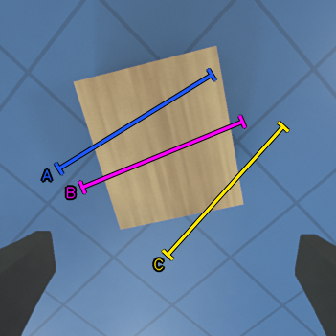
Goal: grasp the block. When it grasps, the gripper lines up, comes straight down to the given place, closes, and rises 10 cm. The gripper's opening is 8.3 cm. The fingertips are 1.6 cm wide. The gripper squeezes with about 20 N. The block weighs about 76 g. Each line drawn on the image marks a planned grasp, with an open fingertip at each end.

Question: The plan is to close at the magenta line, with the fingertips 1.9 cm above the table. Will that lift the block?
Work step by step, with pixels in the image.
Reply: Open fingertips: (82, 187) and (242, 121)
Way in: clear.
The fingers overlap it by 1.4 cm from their tips.
Width at the pads: 6.1 cm
Once gripped, the pads press on it about 10° from head-on.
Weight: about 76 g
Center of mass: (165, 139), 0.6 cm horizontally from the middle of where it's gripped
The pads can hold that.
Answer: Yes.
